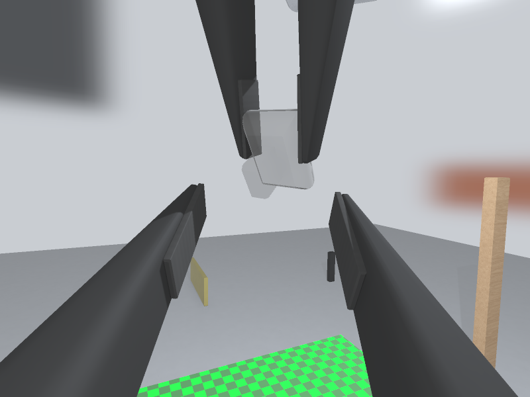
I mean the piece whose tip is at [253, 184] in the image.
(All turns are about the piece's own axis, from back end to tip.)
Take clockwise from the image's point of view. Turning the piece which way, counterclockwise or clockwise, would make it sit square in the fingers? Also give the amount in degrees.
0 degrees
